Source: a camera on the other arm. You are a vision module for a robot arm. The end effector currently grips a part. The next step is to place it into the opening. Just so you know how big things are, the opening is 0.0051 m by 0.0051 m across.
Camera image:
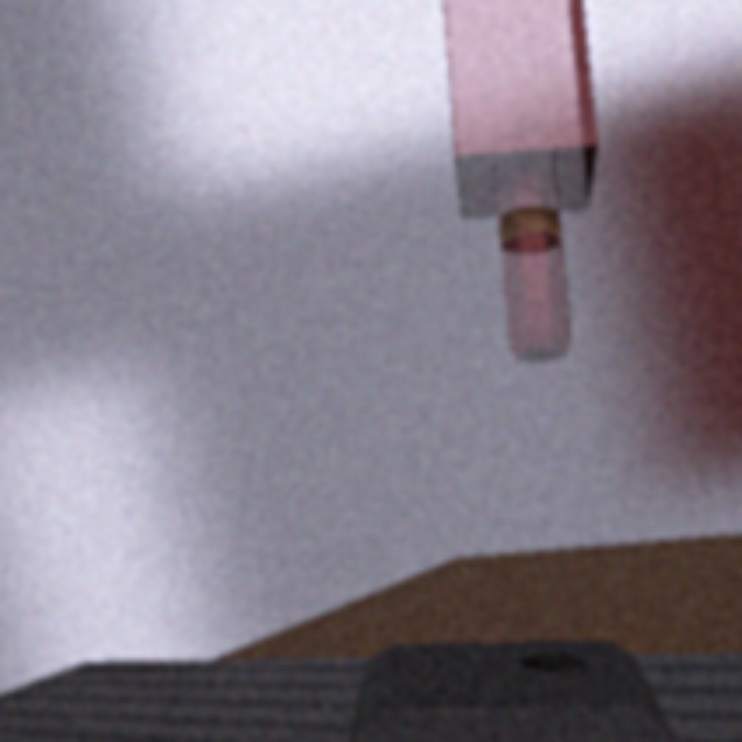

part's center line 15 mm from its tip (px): [524, 170]
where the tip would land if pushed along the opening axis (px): [541, 673]
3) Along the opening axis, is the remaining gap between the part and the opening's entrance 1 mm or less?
no
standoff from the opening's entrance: 0.025 m
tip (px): [541, 355]
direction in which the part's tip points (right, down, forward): [0.08, 0.98, -0.18]
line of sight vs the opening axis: 73.2°
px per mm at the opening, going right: 12.3
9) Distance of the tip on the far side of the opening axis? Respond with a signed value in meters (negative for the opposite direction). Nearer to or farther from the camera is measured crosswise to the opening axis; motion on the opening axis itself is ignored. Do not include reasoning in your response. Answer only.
-0.003
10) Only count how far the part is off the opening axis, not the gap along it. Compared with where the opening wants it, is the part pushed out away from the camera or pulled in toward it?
Pulled in
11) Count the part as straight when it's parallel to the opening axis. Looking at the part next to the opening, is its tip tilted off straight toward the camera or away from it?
Its tip is tilted off toward the camera.
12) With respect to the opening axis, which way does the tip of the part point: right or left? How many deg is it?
4.9° right
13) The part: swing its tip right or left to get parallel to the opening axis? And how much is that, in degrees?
4.9° left
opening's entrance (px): [552, 662]
